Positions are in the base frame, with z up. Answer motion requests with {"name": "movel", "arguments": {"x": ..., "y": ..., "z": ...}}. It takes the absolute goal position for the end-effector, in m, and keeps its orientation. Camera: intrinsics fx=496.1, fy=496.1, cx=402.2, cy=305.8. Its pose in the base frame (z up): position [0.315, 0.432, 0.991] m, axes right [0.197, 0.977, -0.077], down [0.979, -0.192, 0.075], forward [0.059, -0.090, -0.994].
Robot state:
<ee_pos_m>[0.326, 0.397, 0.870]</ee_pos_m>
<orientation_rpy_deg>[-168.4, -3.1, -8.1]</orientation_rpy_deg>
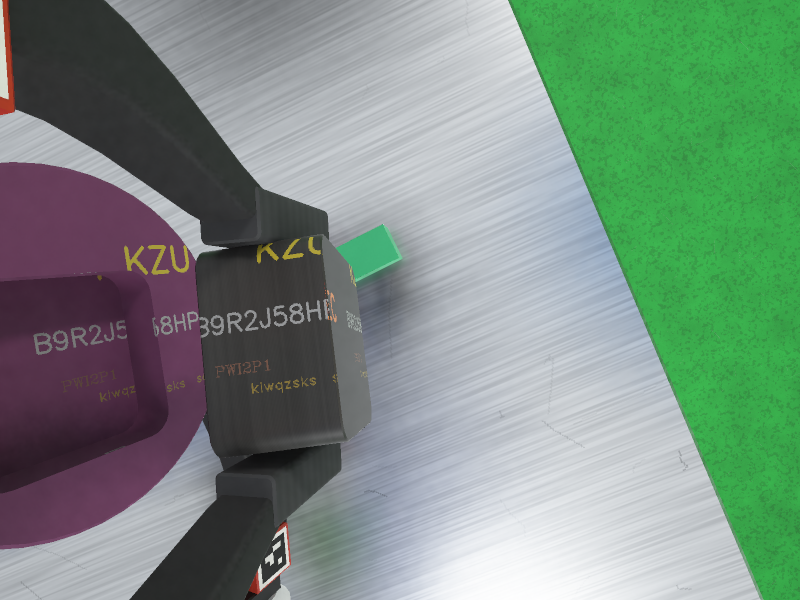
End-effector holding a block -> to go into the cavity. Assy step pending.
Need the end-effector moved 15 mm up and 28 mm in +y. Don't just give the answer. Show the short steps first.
Now at [0.326, 0.397, 0.870]
Move by [0.000, 0.028, 0.015]
x: 0.326 + 0.000 = 0.326
y: 0.397 + 0.028 = 0.425
z: 0.870 + 0.015 = 0.885
So: {"name": "movel", "arguments": {"x": 0.326, "y": 0.425, "z": 0.885}}
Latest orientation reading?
[-168.4, -3.1, -8.1]
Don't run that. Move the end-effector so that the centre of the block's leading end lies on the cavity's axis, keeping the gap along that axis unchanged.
{"name": "movel", "arguments": {"x": 0.324, "y": 0.389, "z": 0.888}}
